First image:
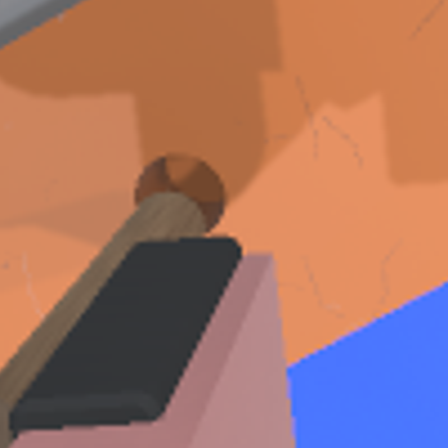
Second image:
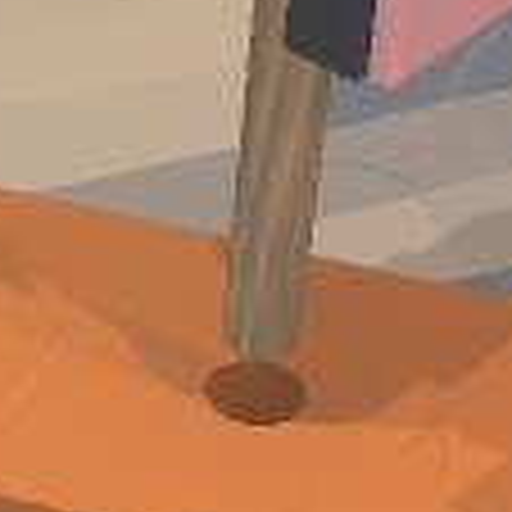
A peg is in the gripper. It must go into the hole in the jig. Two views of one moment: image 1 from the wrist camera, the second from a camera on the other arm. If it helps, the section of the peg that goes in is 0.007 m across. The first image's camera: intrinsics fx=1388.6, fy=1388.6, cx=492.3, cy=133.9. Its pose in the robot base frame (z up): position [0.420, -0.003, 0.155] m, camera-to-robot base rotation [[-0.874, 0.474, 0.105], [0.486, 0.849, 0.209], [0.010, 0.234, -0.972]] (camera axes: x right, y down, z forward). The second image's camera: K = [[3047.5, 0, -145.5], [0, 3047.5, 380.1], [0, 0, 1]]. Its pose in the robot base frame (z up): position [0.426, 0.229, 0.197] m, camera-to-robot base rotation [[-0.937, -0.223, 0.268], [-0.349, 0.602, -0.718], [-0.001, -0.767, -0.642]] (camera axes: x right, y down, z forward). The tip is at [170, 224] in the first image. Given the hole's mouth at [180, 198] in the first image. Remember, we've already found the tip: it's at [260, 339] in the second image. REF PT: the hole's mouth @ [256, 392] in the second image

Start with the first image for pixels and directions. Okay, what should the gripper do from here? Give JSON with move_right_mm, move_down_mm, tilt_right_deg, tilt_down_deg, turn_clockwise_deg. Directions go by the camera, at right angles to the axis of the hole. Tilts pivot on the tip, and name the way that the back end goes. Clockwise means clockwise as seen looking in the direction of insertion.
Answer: {"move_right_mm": -0.4, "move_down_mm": -0.7, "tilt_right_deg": 0, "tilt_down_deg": 0, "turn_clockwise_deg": 0}
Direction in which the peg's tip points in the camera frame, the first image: [-0.01, -0.23, 0.97]
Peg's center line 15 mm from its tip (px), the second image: [274, 205]
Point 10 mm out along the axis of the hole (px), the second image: [265, 306]
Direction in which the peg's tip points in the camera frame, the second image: [0.00, 0.77, 0.64]
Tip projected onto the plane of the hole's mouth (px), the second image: [253, 398]
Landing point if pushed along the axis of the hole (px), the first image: [184, 204]
